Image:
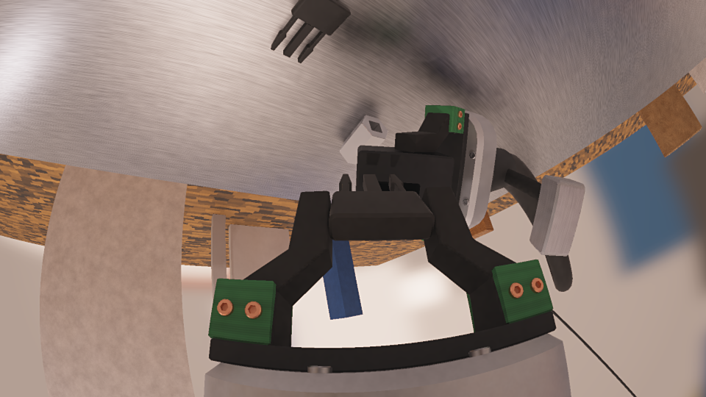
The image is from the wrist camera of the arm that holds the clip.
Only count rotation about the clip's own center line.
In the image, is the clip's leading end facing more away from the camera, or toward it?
away
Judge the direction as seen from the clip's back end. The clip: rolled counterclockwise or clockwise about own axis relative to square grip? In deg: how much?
clockwise, 2 deg
